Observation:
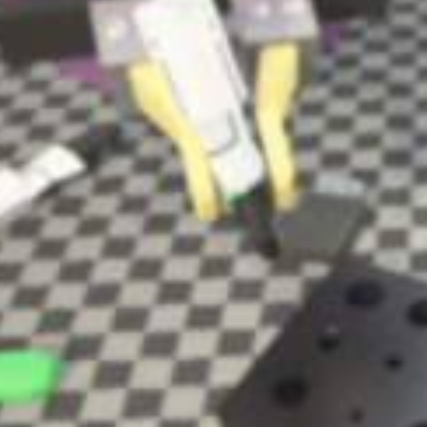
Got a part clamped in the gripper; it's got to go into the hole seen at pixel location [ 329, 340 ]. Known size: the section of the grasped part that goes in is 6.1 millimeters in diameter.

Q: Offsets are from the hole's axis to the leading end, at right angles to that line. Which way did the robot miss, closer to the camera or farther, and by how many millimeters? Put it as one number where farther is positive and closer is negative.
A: +4.5 mm

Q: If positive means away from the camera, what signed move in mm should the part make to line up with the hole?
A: -4.5 mm

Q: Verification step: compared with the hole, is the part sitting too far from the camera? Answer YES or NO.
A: YES

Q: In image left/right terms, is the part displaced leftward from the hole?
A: Yes

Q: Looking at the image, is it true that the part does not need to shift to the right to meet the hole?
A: No

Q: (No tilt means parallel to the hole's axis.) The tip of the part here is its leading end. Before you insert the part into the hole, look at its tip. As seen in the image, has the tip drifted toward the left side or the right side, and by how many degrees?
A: The right side, 8 degrees

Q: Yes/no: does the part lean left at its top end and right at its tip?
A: yes

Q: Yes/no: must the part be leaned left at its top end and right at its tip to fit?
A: no

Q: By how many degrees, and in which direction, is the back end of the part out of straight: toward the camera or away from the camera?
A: 8°, away from the camera

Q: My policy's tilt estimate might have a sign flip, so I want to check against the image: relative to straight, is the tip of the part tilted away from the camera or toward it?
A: The tip is tilted toward the camera.
